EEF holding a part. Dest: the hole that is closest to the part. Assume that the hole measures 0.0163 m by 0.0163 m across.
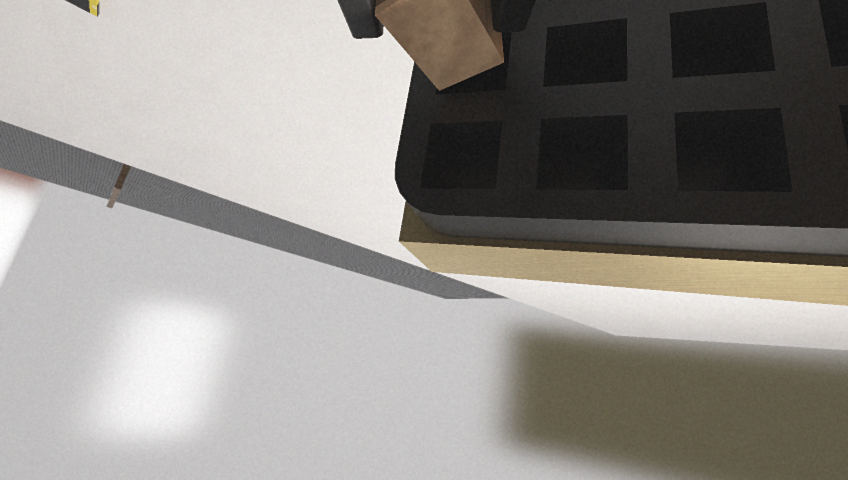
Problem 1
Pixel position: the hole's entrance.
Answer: (473, 63)
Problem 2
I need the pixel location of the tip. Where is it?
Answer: (470, 51)
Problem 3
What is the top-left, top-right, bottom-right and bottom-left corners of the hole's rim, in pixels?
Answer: (444, 39), (511, 31), (505, 89), (435, 94)
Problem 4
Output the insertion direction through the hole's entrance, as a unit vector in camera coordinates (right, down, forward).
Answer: [0.28, 0.32, 0.91]
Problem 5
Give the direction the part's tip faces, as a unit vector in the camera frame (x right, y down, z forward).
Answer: [0.54, 0.28, 0.80]
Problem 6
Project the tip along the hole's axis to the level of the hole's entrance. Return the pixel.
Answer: (472, 63)
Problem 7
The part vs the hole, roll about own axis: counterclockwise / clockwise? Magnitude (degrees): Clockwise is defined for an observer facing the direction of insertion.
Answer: 9 degrees counterclockwise
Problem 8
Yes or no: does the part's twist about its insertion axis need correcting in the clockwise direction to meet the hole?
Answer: Yes
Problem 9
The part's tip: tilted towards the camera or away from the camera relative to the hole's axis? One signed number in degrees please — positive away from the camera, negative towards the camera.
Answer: -2
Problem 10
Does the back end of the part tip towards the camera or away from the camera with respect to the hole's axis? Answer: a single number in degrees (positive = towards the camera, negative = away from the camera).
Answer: -2
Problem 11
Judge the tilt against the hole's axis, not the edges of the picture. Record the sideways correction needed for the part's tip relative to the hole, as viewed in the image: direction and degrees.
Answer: Left, 16°
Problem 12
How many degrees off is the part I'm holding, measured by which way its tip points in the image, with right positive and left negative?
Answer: 16°
